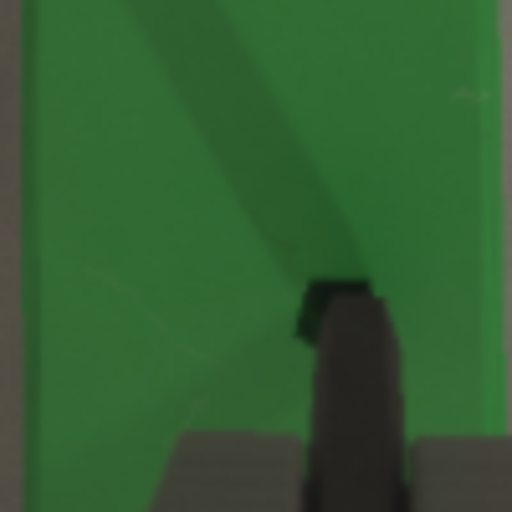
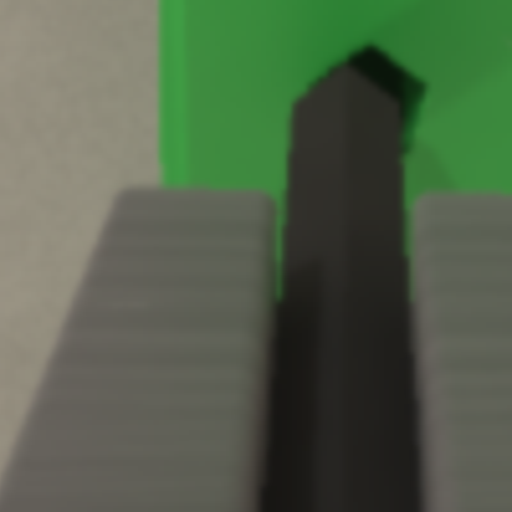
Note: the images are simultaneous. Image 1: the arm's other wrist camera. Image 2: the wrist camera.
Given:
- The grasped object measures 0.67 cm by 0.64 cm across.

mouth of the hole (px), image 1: [339, 319]
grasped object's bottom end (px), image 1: [358, 331]
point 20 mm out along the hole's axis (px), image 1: [335, 430]
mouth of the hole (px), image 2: [369, 107]
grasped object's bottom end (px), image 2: [345, 121]
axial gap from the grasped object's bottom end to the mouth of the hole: 2.3 mm
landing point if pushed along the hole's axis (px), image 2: [345, 105]
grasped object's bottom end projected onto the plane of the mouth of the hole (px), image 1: [358, 320]

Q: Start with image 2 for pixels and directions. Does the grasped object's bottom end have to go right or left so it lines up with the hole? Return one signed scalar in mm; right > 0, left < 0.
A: 1.5

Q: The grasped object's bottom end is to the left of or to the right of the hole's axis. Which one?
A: left

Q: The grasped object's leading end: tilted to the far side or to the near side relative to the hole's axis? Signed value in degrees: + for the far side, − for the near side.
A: 0

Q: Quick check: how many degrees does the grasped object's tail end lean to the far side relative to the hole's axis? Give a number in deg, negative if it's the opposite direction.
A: 0

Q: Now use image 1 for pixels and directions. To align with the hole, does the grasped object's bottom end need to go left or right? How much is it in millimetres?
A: 1.5 mm left

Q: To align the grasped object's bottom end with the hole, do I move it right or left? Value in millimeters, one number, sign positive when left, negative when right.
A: 1.5
